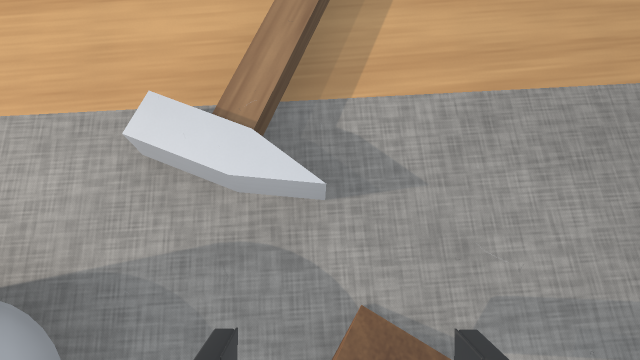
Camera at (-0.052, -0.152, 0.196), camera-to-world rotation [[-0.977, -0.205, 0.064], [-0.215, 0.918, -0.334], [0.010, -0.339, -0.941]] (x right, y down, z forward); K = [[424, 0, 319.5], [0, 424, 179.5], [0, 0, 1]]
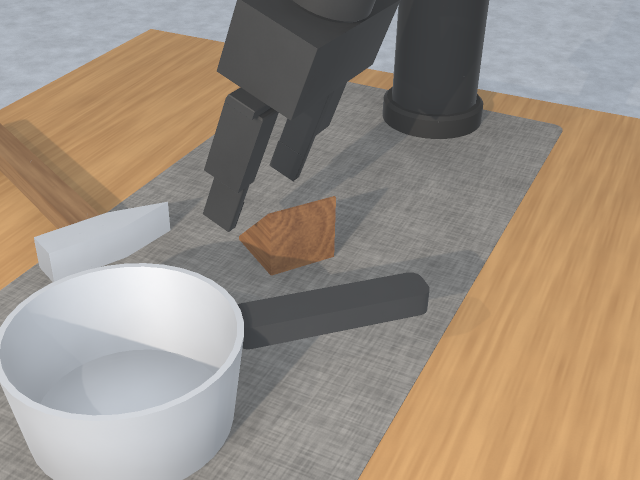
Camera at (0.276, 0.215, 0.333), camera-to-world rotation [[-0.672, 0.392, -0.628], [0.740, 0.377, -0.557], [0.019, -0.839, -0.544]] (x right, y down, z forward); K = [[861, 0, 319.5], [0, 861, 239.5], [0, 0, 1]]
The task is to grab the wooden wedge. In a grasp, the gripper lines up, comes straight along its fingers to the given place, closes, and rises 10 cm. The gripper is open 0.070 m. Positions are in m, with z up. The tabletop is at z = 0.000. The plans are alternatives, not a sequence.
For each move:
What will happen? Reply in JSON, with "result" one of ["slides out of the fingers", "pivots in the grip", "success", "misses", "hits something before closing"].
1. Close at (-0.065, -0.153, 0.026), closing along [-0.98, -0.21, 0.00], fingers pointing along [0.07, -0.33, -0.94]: {"result": "slides out of the fingers"}
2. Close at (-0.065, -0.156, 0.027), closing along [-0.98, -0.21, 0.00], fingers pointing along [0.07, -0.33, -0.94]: {"result": "slides out of the fingers"}
